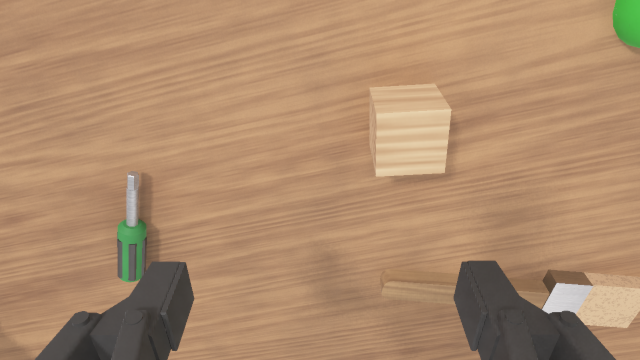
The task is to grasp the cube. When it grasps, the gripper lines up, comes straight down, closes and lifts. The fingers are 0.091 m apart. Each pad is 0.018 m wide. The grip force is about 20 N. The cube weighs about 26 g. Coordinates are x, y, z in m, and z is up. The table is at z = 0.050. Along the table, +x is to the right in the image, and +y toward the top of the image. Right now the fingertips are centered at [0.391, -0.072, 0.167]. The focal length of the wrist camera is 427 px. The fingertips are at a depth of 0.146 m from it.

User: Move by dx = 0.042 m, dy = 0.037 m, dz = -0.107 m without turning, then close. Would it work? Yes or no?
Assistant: No

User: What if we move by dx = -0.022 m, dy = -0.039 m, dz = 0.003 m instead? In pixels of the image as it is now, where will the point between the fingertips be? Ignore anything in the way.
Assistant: [266, 358]

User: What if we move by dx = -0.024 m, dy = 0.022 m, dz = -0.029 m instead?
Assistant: [259, 178]
